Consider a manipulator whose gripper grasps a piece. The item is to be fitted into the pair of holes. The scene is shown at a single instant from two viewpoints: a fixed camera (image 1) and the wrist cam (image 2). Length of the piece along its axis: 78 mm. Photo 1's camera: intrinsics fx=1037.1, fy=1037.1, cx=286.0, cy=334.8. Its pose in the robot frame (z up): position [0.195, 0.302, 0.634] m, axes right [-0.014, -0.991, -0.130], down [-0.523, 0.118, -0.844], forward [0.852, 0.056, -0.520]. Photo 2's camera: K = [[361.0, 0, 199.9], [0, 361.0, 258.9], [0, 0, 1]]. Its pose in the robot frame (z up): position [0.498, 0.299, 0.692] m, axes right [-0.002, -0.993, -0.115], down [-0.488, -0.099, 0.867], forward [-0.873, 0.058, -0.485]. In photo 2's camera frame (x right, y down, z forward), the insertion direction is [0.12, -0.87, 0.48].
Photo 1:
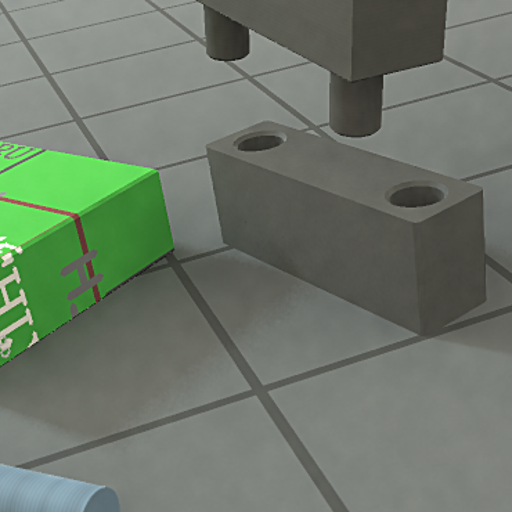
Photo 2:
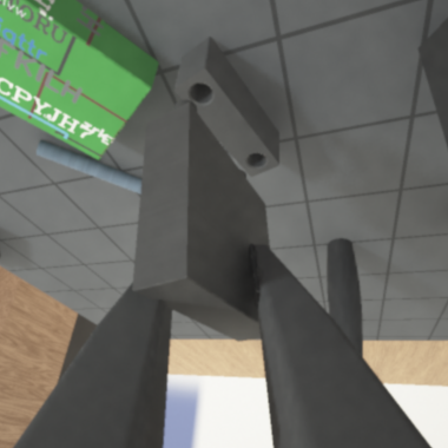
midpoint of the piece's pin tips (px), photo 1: [286, 88]
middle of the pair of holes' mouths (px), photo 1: [331, 165]
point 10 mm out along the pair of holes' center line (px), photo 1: [326, 115]
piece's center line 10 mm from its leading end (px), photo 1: [285, 35]
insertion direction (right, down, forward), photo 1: [0.13, 0.84, 0.52]
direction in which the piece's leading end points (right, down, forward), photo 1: [0.01, 0.83, 0.56]
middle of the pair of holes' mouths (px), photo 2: [231, 130]
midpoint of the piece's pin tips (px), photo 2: [214, 144]
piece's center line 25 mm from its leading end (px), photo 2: [215, 191]
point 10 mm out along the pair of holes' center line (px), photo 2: [229, 146]
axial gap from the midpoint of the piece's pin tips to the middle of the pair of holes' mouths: 14.6 mm
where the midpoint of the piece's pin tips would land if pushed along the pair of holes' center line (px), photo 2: [217, 122]
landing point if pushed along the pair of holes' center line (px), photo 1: [296, 161]

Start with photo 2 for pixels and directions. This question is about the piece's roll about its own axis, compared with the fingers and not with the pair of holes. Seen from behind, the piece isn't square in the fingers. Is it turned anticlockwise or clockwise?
anticlockwise

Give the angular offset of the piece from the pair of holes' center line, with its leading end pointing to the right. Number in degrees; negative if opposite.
-7

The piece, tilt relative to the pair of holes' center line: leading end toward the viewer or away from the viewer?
toward

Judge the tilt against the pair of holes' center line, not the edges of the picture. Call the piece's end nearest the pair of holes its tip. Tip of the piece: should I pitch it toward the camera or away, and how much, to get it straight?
Away, 2°

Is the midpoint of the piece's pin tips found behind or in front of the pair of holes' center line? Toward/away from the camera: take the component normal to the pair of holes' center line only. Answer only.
in front

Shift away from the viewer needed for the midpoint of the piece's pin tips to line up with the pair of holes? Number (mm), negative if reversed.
4.1

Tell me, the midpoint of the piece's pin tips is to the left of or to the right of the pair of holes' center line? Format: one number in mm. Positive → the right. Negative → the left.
-7.0

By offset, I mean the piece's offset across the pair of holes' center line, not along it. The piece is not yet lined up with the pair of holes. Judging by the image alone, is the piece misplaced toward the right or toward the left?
Toward the left

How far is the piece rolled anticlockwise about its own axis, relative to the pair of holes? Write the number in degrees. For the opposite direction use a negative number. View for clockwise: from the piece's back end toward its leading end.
-8

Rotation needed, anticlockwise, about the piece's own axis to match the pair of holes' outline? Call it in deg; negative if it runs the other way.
8

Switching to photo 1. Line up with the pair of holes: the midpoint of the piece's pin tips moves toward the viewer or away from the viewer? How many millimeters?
toward, 4.4 mm

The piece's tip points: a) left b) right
a

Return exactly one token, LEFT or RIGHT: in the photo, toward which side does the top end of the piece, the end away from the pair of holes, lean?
RIGHT
